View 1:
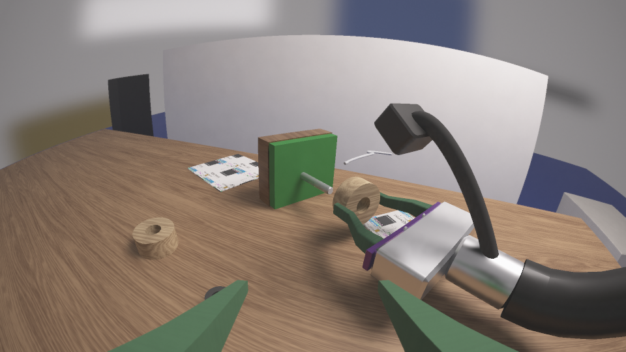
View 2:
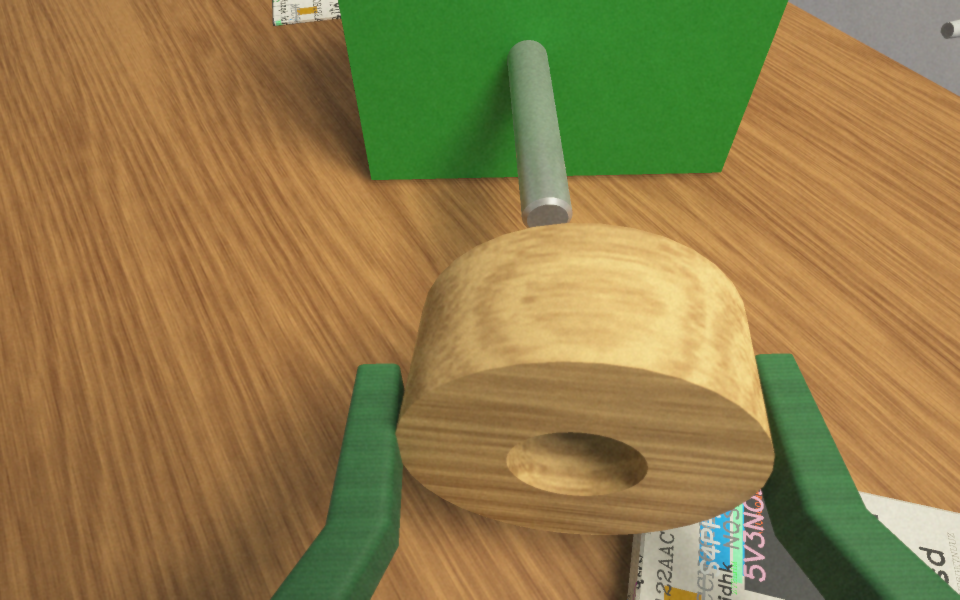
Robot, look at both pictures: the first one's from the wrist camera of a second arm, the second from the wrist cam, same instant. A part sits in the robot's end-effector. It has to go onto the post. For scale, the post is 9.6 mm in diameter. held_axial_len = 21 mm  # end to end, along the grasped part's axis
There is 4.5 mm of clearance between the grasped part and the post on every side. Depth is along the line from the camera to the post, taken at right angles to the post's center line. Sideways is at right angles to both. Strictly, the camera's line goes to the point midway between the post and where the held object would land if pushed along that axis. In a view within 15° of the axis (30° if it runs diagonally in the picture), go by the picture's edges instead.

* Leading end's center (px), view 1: [350, 197]
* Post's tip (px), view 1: [330, 191]
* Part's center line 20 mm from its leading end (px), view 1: [362, 204]
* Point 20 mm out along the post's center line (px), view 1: [342, 198]
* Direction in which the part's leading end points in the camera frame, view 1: [-0.52, -0.32, 0.79]
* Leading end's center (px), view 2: [578, 337]
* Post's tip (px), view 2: [547, 219]
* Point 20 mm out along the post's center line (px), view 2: [558, 303]
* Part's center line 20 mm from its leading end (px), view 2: [576, 456]
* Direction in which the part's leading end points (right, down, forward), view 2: [0.11, -0.76, 0.64]
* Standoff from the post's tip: 30 mm
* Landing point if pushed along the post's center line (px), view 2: [558, 201]
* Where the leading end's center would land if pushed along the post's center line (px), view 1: [331, 187]

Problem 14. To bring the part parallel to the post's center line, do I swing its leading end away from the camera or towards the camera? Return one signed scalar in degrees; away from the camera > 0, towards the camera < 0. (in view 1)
-8

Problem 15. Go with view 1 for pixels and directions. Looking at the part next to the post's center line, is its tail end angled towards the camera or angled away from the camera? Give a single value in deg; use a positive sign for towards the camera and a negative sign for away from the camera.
+8

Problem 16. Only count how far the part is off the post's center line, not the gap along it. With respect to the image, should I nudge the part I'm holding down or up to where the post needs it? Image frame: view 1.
down

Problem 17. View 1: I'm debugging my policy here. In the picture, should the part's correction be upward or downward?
Downward

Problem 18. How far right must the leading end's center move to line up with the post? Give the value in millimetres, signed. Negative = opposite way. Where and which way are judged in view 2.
-2

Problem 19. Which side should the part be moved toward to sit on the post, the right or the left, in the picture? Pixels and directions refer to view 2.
left
